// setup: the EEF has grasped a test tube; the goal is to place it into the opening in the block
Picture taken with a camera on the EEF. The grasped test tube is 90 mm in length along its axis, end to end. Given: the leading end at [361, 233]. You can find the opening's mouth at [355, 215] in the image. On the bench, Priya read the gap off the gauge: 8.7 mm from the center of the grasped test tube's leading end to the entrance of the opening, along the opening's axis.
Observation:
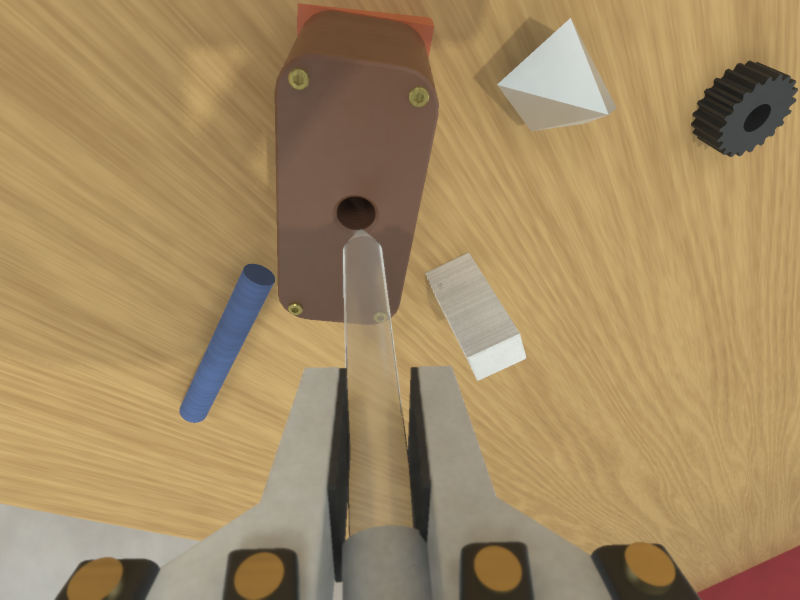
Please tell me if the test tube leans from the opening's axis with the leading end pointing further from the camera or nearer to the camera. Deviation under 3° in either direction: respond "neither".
neither

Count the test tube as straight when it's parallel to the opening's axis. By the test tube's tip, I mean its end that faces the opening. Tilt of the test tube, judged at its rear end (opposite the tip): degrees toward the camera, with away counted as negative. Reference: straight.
1.8°

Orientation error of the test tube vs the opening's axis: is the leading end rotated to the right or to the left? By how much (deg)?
Left, 4.1°

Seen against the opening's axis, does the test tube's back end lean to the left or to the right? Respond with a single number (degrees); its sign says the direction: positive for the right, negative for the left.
4.1

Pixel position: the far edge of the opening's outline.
[354, 232]

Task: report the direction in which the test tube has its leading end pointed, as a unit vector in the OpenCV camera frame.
[-0.10, -0.65, 0.76]

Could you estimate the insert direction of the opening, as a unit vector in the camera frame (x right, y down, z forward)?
[-0.03, -0.67, 0.74]

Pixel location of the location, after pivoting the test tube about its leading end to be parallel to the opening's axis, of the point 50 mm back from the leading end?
[352, 389]

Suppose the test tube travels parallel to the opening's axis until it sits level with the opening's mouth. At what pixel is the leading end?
[362, 215]

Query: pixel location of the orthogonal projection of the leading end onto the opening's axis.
[354, 233]
